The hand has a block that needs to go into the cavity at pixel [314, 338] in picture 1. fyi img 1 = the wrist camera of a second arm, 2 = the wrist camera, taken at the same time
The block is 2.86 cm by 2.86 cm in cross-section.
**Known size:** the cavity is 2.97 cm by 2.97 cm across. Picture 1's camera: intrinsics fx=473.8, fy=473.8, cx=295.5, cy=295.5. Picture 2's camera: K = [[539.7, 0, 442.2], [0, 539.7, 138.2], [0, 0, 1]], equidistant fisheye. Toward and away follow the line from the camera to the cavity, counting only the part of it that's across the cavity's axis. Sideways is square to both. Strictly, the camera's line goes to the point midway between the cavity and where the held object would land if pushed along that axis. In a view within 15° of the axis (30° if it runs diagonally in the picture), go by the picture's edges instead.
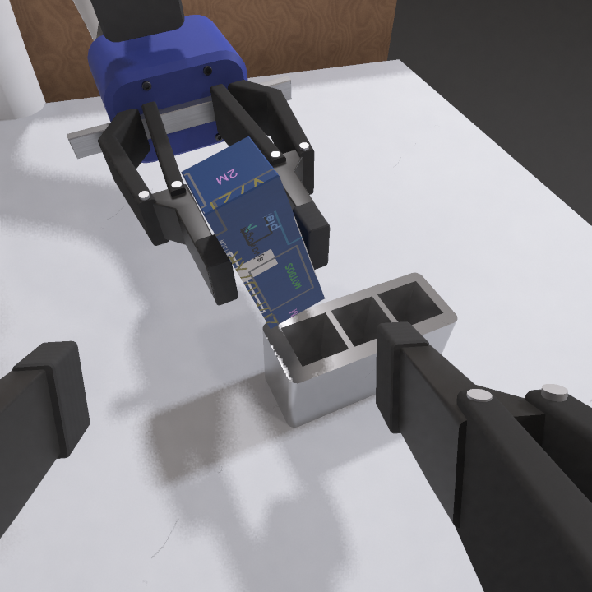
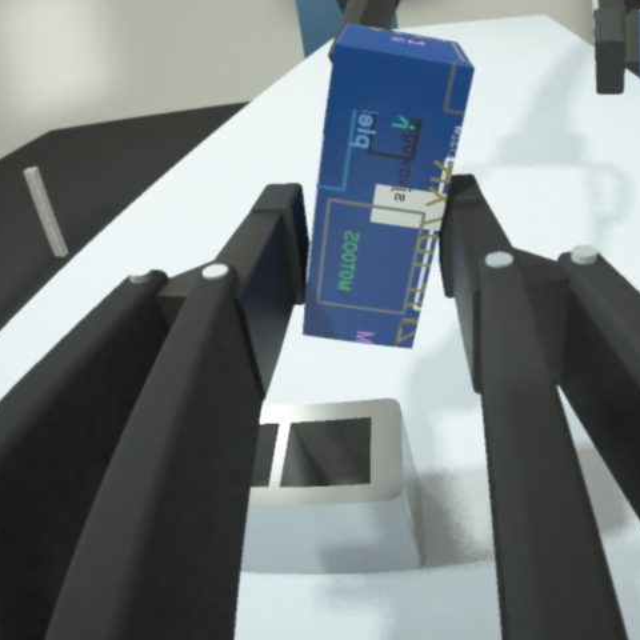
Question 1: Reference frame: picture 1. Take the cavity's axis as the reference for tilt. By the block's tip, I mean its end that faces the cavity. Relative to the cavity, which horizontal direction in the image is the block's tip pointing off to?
Right
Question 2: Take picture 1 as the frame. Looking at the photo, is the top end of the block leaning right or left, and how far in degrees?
Left, 16°
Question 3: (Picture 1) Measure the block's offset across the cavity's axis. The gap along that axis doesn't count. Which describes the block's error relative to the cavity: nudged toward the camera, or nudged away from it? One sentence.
It's nudged toward the camera.
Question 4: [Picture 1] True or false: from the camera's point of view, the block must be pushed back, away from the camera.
True
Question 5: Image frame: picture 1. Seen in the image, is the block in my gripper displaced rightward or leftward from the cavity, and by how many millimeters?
Leftward, 16.5 mm
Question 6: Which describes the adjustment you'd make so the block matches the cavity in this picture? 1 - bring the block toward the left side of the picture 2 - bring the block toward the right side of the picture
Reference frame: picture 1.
2
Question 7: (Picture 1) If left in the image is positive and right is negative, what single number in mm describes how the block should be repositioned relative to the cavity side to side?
-16.5 mm
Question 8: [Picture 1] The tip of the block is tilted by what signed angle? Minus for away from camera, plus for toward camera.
-7°
